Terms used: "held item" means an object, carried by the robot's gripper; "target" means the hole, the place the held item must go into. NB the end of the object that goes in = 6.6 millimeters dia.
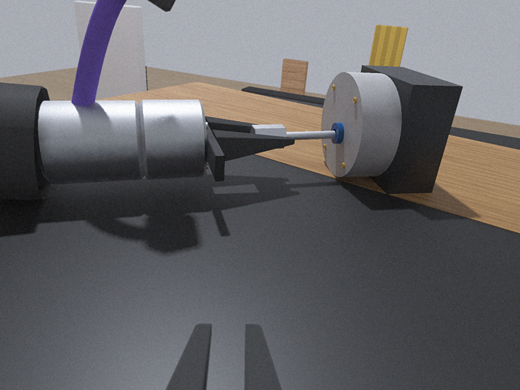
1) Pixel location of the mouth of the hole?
x=334, y=133
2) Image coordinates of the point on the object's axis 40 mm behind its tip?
x=287, y=136
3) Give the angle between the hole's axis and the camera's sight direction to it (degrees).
68°
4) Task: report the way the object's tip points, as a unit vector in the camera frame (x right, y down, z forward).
[0.96, -0.07, 0.27]
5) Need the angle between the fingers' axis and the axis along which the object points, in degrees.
0°
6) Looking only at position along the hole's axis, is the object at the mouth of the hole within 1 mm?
Yes
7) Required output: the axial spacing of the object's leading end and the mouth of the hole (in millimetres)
0 mm
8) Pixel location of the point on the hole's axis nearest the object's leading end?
x=334, y=133
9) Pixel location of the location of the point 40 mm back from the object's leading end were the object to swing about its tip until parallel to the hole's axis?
x=286, y=134
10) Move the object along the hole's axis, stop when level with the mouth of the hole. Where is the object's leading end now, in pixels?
x=334, y=134
